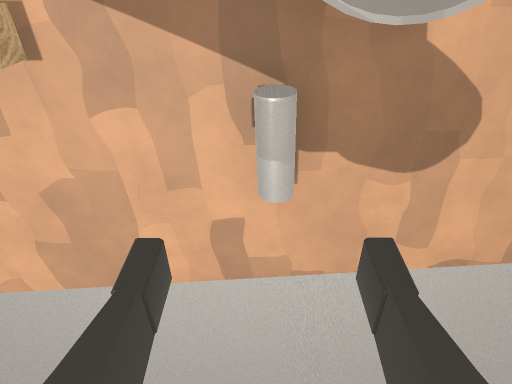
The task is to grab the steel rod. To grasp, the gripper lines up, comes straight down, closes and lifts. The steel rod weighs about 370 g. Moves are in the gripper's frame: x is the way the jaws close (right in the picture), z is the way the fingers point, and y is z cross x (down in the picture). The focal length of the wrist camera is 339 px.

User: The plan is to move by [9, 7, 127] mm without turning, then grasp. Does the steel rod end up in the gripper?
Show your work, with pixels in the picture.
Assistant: Open fingertips: [227, 127] and [325, 126]
Their height above the table: 22 mm
Way in: clear.
The fingers overlap it by 6 mm from their tips.
They meet a corner or a slope.
That's too steep for friction to hold.
Answer: No
